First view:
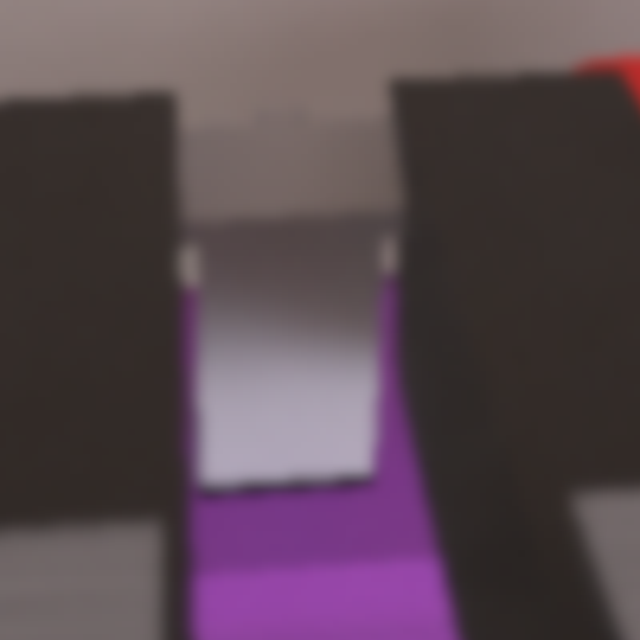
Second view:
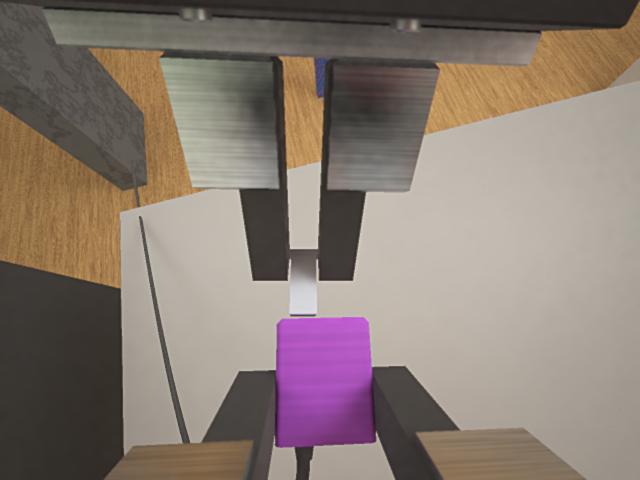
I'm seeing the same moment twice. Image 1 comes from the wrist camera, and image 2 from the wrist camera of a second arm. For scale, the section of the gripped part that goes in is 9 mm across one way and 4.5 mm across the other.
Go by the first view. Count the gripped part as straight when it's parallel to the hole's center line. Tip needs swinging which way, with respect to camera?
Away from the camera.
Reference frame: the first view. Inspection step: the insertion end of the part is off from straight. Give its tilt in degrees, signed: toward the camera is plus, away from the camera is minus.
9°
